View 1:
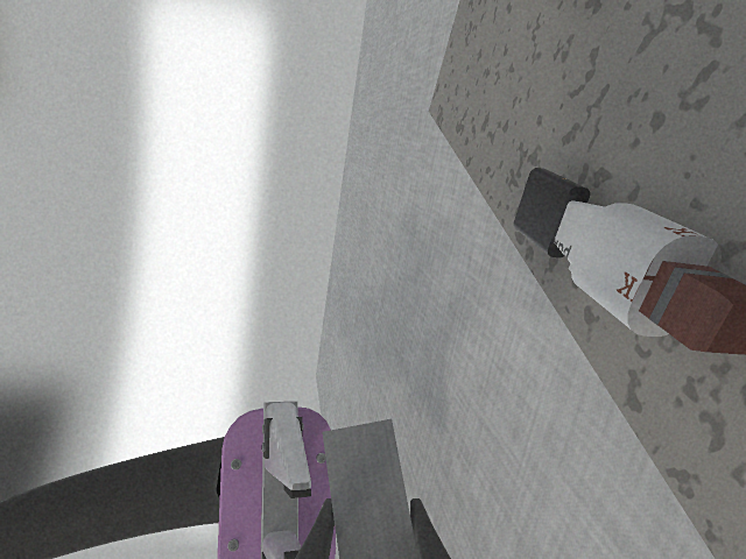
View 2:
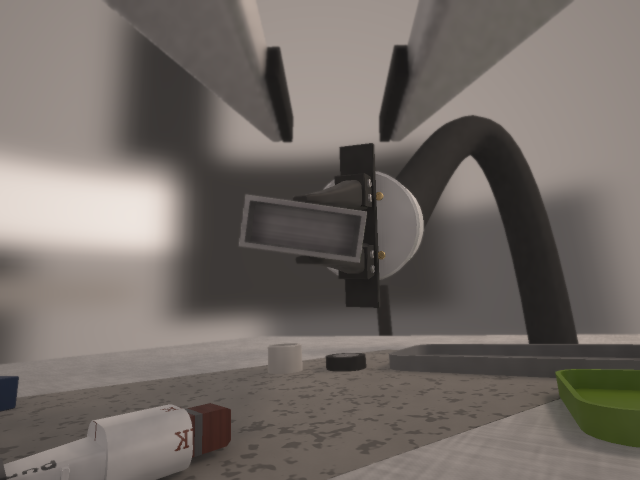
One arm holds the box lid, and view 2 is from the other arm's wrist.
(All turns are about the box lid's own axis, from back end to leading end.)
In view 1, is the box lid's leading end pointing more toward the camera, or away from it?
away
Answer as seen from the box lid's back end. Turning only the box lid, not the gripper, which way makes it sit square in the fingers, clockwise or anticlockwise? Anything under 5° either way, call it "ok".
clockwise
